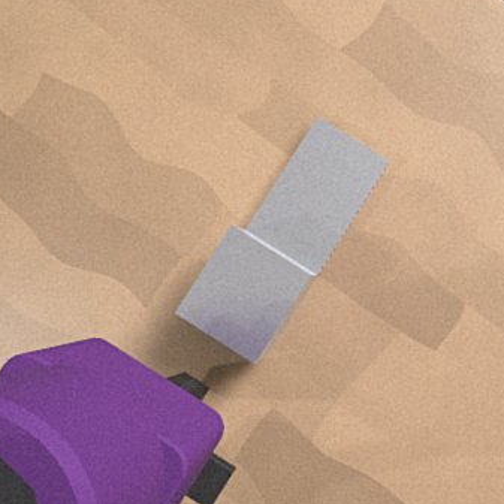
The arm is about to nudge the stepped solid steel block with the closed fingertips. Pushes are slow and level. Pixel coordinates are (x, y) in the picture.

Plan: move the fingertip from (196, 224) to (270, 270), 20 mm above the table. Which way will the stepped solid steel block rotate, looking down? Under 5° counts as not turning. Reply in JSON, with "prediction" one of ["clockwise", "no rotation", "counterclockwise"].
{"prediction": "no rotation"}

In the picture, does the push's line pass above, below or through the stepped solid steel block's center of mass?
Through it

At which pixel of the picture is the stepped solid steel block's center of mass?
(268, 268)

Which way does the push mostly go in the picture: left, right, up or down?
right
